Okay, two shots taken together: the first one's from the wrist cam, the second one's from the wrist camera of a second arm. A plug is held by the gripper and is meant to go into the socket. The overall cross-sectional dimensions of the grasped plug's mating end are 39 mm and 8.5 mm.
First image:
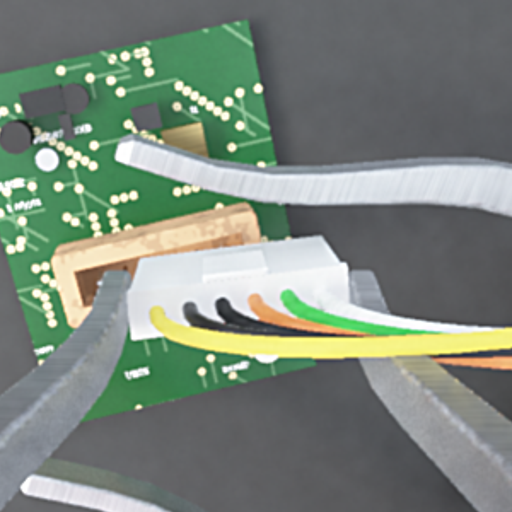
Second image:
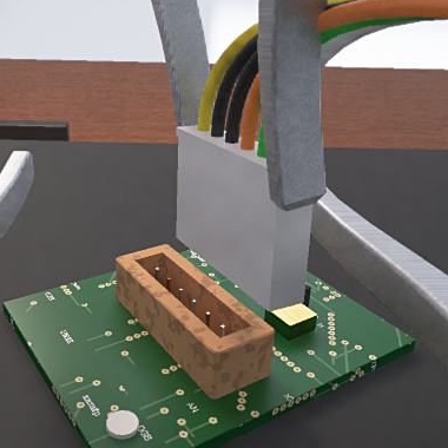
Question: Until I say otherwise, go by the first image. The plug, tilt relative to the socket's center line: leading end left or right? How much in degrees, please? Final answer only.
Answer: Right, 4°
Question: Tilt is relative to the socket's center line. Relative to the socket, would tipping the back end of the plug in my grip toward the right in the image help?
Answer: Yes
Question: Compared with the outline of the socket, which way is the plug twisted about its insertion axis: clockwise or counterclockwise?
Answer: It's twisted clockwise.
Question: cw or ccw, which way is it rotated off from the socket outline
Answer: cw
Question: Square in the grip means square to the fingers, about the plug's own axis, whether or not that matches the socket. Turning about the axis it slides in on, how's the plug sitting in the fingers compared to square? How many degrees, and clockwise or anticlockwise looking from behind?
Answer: 7 degrees anticlockwise
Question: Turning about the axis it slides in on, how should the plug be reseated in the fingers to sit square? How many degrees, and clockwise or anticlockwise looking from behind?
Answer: 7 degrees clockwise
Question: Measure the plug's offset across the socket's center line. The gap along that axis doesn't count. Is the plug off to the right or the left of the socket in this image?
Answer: The right
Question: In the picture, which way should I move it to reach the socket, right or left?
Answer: left
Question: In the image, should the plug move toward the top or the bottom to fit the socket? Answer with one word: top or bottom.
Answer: bottom
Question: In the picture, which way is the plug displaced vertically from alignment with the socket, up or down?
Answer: Up
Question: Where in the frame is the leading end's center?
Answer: (233, 265)
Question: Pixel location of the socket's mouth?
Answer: (162, 270)
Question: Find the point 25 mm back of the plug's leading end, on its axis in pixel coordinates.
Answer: (237, 297)
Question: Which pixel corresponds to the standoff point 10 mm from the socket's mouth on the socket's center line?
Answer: (163, 281)
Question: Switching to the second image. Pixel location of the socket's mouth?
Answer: (187, 290)
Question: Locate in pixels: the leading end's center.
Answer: (232, 267)
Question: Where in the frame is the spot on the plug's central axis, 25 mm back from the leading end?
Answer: (238, 161)
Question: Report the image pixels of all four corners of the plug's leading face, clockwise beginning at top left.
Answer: (176, 238), (205, 233), (303, 303), (268, 313)
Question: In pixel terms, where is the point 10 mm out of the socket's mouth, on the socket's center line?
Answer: (189, 255)
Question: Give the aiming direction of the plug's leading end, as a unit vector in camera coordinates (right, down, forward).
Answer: [-0.01, 0.96, 0.29]
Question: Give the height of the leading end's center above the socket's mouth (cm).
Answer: 1.44 cm
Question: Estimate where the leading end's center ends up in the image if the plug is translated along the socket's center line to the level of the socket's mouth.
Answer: (228, 321)
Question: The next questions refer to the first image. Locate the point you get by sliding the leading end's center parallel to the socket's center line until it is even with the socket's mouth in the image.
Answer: (227, 250)
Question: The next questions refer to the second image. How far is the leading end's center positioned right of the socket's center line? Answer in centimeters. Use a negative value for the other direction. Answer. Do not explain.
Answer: 1.04
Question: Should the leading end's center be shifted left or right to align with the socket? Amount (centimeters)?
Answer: Left, 1.04 cm
